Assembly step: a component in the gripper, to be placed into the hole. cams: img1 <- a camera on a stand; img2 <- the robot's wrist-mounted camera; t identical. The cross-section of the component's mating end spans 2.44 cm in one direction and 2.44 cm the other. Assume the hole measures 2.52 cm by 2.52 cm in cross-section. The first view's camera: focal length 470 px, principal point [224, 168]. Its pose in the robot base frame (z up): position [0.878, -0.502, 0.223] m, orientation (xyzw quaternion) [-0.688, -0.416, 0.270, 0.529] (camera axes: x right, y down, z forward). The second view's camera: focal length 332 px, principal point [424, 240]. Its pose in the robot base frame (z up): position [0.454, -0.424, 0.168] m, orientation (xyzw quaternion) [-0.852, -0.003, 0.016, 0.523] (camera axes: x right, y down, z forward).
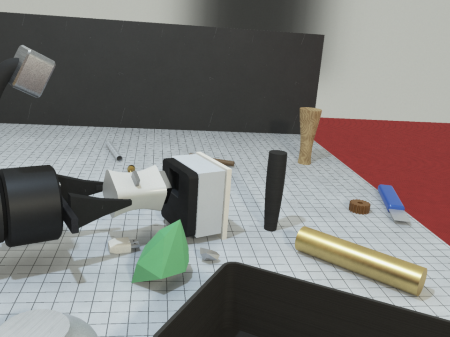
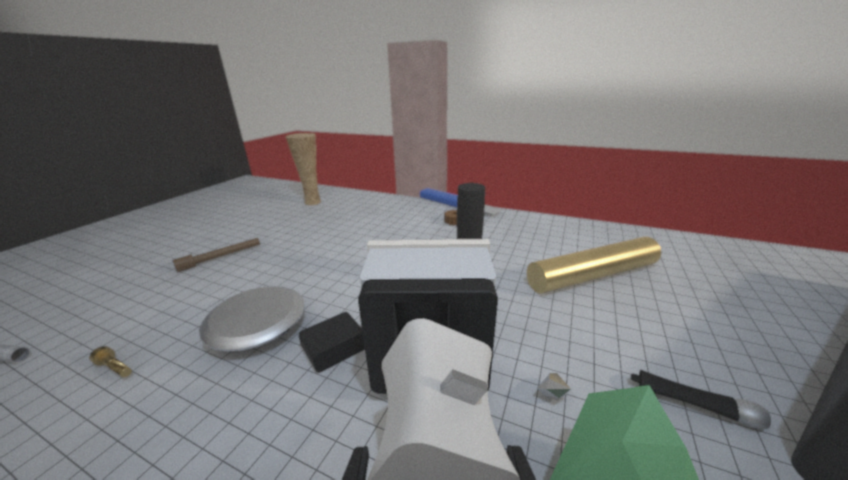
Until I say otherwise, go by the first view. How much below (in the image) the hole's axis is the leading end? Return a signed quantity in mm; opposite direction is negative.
+4

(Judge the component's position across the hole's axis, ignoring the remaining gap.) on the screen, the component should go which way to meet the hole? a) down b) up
b

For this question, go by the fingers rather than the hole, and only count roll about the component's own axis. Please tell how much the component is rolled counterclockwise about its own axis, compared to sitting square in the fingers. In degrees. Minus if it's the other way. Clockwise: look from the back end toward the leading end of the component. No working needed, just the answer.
-29

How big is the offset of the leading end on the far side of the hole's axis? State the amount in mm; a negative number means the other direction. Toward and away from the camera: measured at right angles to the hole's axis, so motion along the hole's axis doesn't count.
-6

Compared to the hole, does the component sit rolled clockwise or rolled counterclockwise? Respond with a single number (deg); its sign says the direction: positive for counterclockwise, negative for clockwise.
-29

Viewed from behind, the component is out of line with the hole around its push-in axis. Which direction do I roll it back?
Counterclockwise
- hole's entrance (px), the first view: [173, 182]
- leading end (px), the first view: [165, 186]
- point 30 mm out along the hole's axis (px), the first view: [146, 185]
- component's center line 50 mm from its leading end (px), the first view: [119, 192]
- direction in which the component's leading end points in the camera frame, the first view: [0.85, -0.09, 0.51]
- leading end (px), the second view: [435, 344]
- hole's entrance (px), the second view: [421, 324]
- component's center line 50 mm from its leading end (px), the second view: [438, 456]
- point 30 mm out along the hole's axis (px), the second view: [419, 374]
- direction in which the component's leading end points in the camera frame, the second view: [0.01, -0.45, 0.89]
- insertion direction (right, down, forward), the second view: [0.02, -0.45, 0.89]
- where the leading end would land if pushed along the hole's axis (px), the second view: [435, 327]
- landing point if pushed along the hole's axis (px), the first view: [175, 185]
